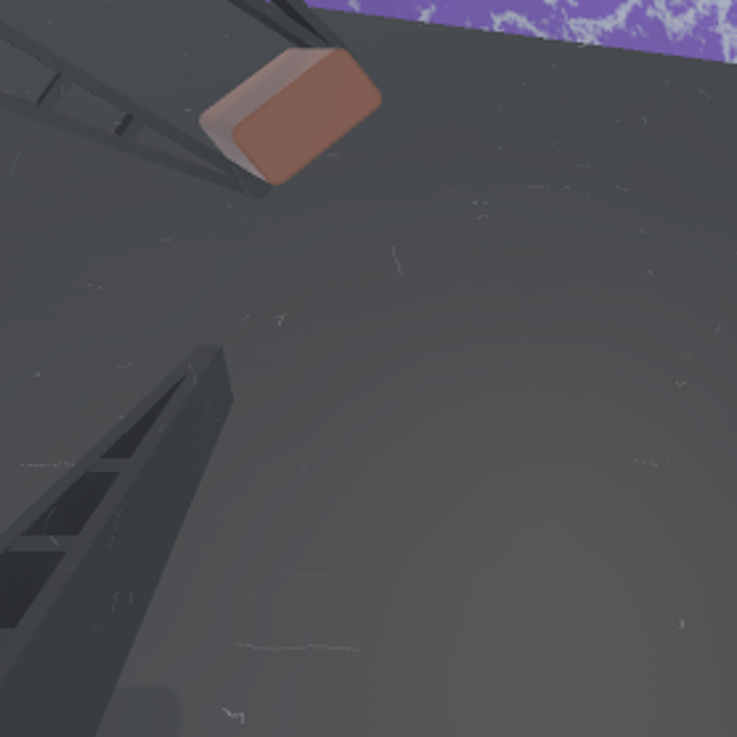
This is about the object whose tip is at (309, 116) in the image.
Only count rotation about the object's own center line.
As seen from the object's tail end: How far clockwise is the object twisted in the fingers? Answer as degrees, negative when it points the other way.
-18
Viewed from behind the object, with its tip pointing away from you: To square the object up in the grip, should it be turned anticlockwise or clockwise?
clockwise
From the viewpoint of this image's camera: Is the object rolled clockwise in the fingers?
yes
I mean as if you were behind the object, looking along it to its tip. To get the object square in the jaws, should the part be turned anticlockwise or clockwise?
clockwise
